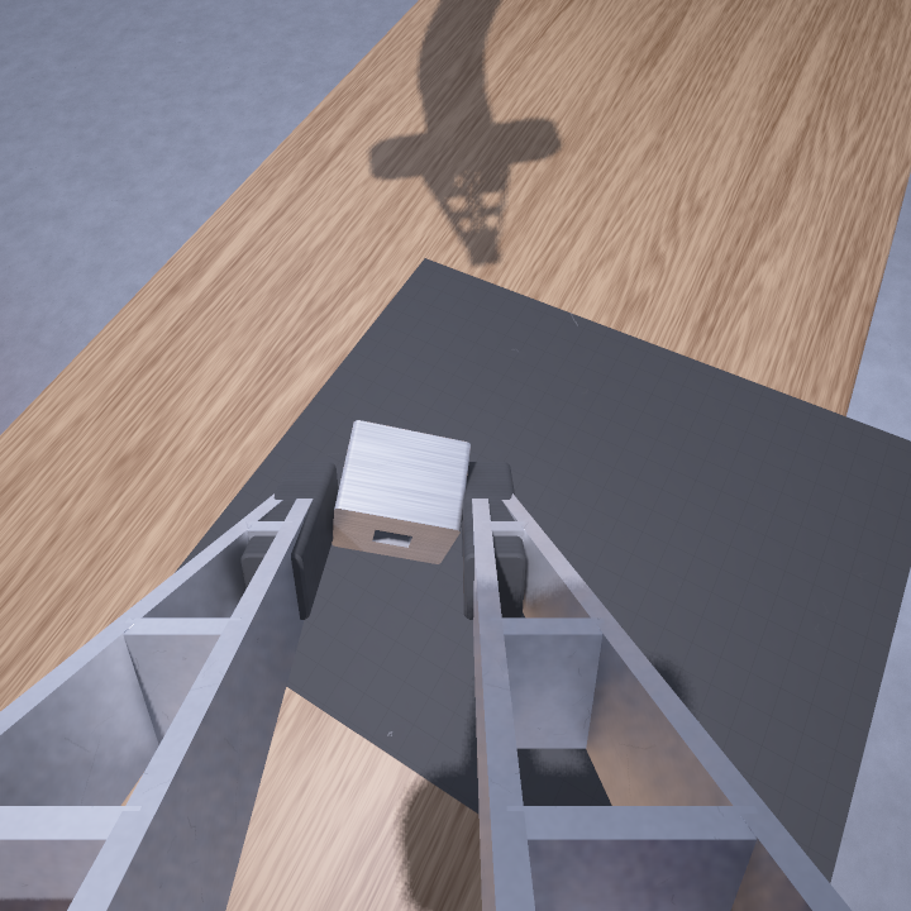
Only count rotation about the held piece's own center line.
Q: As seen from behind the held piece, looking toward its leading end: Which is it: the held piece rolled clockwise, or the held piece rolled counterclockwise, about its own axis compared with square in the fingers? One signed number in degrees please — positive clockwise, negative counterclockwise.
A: 11

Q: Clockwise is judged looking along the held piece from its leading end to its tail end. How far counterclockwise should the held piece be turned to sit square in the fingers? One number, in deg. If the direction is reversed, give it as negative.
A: -11

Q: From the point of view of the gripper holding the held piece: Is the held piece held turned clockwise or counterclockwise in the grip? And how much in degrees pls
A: 11° clockwise
